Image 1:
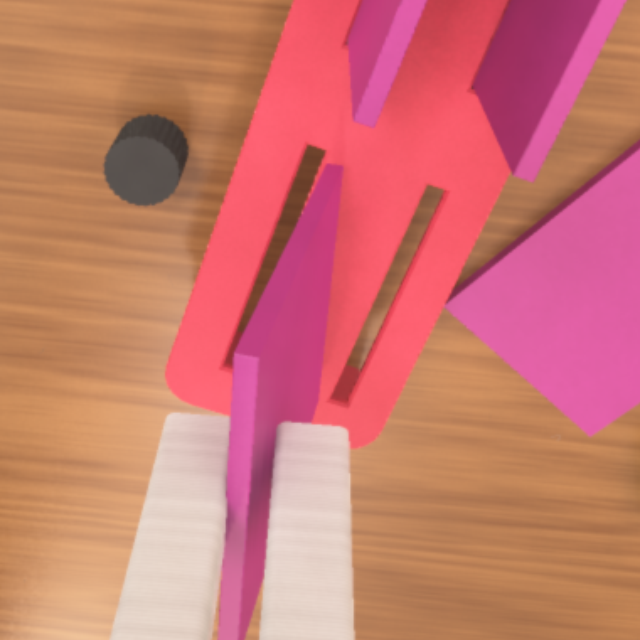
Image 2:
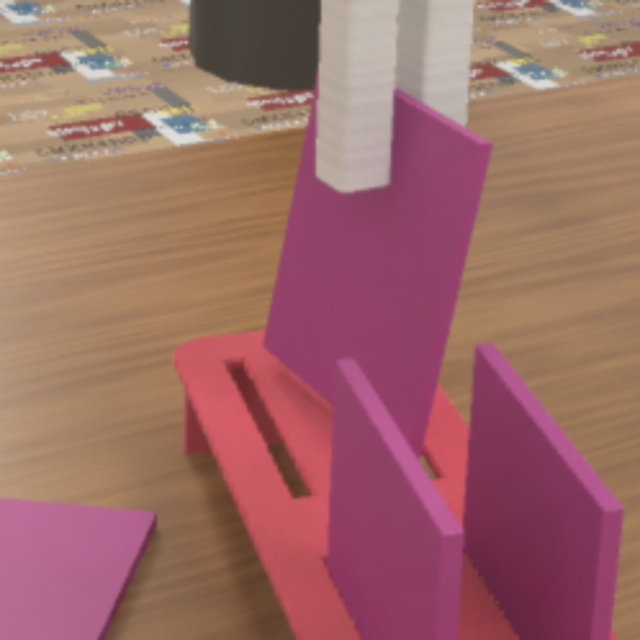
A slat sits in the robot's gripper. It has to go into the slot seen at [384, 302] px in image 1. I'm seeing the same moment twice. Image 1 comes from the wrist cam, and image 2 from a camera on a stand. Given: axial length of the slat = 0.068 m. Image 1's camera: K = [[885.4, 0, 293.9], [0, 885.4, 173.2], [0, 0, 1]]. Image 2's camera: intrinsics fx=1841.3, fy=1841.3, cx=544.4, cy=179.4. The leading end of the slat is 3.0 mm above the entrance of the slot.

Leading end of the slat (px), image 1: x=322, y=288
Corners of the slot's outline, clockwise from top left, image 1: x=427, y=185, x=446, y=191, x=346, y=405, x=329, y=400
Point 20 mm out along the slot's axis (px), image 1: x=390, y=357
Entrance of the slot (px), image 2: x=267, y=423
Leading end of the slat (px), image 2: x=336, y=403
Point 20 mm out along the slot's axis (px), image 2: x=269, y=336
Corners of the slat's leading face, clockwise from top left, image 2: x=262, y=346, x=275, y=345, x=418, y=466, x=404, y=467
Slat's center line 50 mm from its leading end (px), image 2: x=384, y=178
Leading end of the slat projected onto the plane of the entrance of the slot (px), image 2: x=335, y=415
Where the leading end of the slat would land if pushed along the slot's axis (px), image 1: x=322, y=280

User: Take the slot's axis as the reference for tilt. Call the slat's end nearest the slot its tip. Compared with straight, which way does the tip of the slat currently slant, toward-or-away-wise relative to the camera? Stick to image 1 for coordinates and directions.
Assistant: Away from the camera

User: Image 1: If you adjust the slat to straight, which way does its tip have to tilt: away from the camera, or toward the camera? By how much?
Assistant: Toward the camera, 2 degrees

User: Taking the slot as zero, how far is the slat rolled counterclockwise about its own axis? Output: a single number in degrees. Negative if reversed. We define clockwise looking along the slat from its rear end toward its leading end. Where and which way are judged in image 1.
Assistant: 15

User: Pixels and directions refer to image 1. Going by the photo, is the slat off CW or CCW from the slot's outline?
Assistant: It's off 15° CCW.

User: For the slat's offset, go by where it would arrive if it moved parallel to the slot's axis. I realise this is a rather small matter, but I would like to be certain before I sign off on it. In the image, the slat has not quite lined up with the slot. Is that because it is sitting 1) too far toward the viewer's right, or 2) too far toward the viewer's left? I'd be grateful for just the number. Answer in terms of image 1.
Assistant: 2

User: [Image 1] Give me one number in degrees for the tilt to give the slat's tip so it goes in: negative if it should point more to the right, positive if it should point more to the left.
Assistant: +10°

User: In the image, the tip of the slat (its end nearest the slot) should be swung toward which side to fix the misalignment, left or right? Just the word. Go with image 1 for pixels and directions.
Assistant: left

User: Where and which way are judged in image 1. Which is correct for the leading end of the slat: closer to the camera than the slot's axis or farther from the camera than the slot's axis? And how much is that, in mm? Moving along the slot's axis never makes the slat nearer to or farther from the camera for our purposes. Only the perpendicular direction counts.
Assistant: Closer, 6.0 mm

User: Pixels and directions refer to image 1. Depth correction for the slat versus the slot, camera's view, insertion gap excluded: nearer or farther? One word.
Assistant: farther

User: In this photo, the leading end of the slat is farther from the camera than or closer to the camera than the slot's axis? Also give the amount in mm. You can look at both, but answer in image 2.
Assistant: Farther, 3.5 mm

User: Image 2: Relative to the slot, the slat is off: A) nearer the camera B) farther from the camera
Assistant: B
